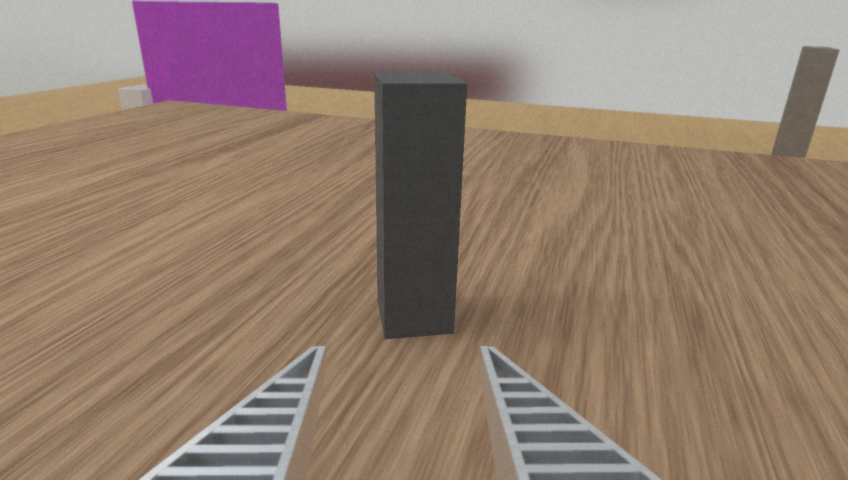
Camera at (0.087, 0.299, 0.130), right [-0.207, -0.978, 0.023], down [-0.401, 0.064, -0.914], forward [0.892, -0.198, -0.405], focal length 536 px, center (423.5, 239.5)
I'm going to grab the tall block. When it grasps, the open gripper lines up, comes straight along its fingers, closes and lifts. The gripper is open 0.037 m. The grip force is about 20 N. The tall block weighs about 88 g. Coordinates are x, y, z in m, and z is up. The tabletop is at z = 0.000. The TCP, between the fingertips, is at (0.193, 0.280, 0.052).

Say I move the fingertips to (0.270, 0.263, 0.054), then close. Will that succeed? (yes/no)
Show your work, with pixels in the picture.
Open fingertips: (363, 223) and (461, 224)
Their height above the table: 0.054 m
Way in: clear.
Between the pads: nothing. They close 0.003 m short of it.
Answer: no

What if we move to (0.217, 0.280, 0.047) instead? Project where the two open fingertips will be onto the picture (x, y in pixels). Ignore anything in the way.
(322, 320) and (451, 321)

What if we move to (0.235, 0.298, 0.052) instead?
(259, 279) and (382, 280)

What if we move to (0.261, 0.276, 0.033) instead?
(331, 286) and (431, 287)

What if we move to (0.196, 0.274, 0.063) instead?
(350, 307) and (503, 308)
